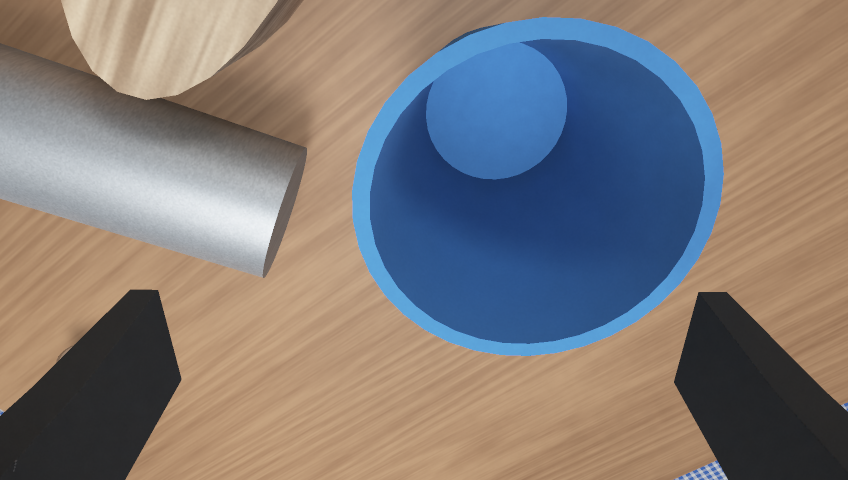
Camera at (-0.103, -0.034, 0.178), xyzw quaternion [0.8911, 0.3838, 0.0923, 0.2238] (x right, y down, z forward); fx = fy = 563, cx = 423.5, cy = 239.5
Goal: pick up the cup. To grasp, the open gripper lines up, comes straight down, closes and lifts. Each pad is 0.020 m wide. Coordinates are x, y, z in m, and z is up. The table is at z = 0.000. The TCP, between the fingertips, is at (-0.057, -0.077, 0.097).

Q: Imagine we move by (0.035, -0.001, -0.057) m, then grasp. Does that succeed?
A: No.

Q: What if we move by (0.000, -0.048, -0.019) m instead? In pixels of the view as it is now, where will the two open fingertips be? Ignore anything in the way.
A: (84, 400) and (473, 402)

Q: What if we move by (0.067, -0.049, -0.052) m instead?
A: (318, 439) and (599, 441)

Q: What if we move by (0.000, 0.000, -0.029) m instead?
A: (222, 257) and (633, 259)
